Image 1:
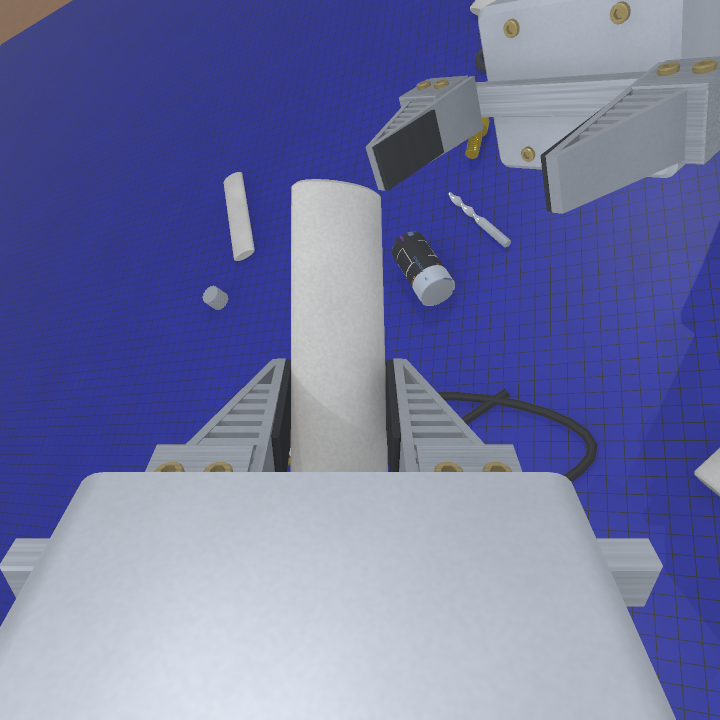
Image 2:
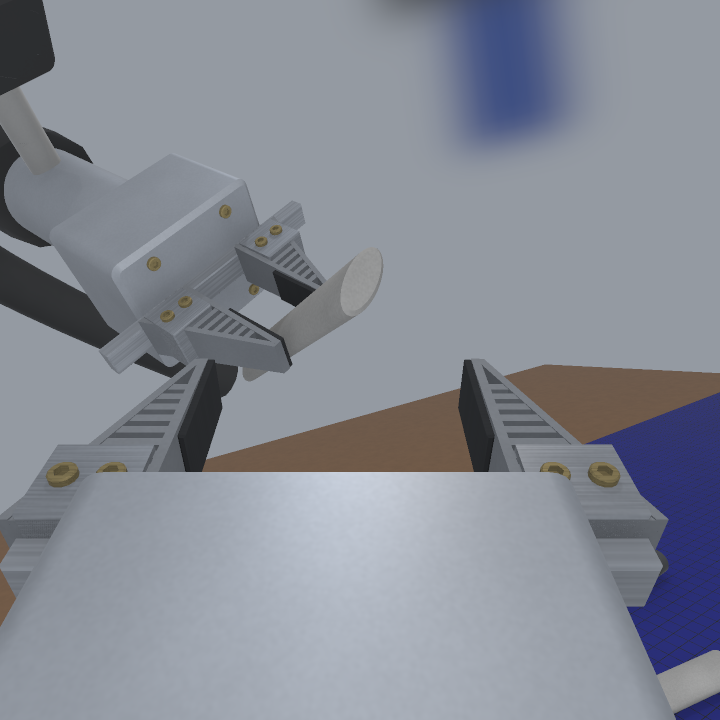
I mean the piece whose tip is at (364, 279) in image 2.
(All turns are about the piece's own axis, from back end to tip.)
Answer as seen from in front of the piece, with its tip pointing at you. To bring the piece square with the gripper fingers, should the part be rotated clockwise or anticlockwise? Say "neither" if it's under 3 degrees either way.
Clockwise

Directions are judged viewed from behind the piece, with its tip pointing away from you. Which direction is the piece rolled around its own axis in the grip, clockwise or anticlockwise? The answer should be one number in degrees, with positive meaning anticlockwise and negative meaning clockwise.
-20

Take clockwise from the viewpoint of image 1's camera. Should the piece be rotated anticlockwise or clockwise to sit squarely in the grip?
Anticlockwise

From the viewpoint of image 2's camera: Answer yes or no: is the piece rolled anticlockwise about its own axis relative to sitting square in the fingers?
Yes
